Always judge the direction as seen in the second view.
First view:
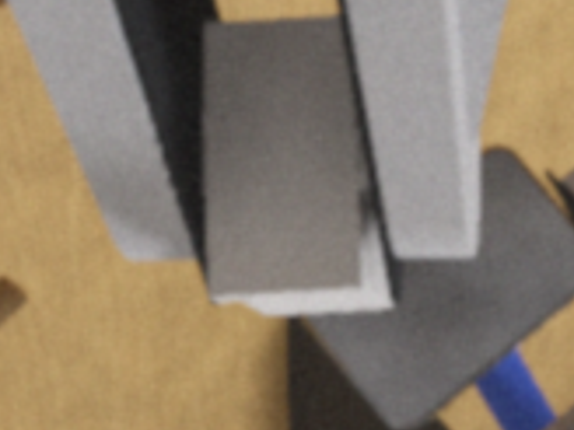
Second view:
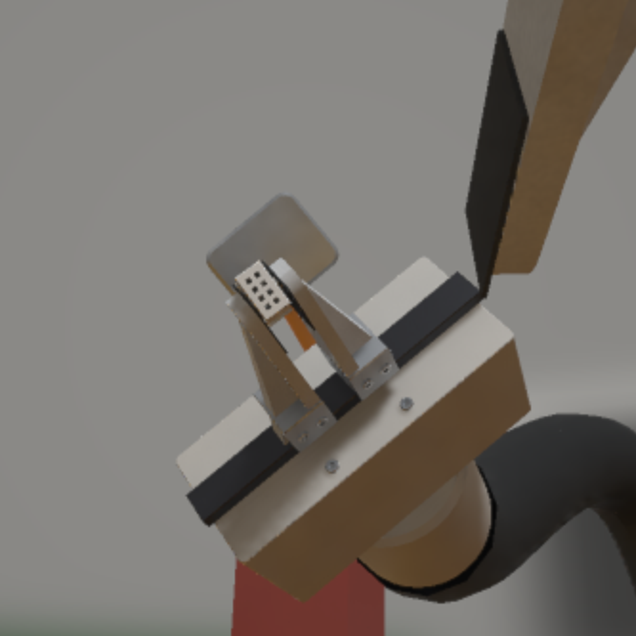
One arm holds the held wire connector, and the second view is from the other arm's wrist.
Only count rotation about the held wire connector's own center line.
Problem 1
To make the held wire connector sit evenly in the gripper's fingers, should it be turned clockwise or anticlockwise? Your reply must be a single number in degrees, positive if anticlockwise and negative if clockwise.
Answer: 3
